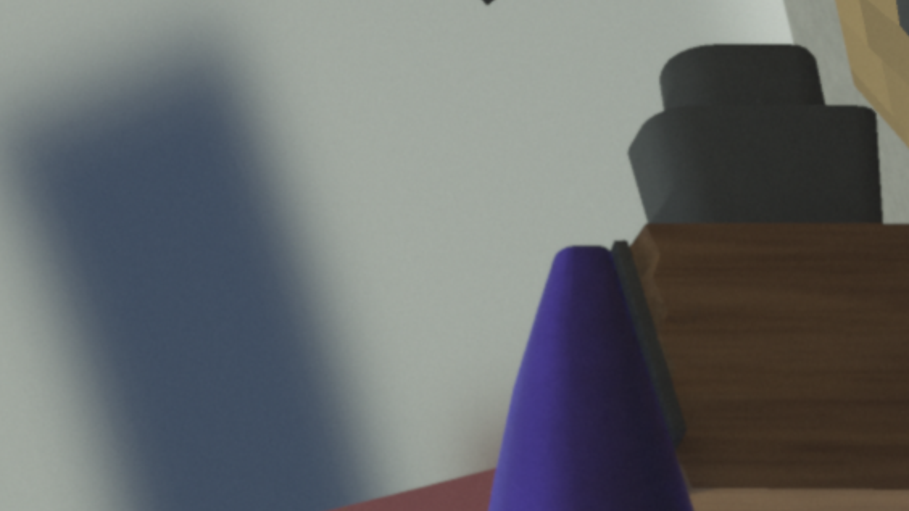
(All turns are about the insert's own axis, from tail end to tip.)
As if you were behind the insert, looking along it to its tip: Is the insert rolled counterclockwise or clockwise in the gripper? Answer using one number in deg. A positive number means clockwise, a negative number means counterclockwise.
-1.8
